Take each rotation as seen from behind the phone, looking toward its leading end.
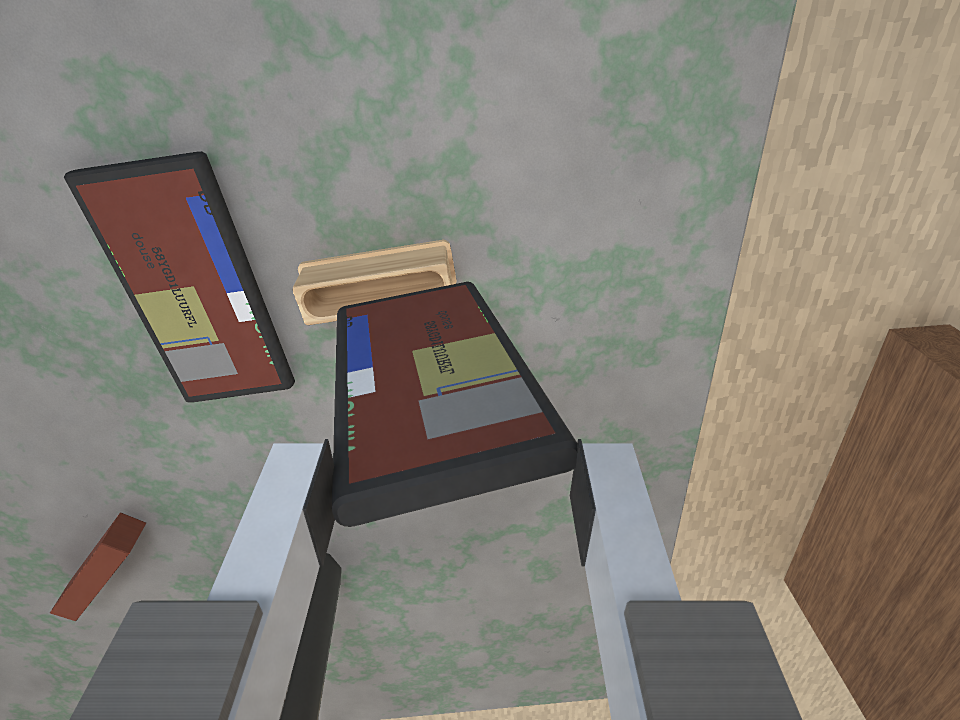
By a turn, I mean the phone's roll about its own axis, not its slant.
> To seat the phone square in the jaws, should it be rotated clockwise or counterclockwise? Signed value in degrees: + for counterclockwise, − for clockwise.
-7.5
